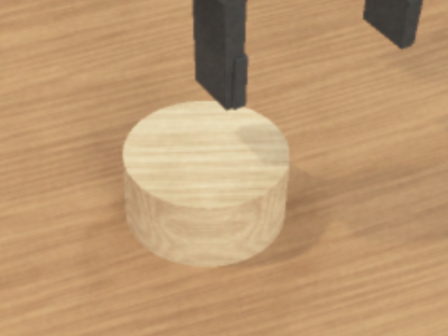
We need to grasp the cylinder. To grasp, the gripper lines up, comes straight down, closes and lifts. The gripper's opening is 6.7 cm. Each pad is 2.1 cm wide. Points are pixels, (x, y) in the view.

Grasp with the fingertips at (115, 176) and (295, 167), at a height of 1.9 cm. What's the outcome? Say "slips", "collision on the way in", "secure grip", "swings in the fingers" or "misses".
secure grip
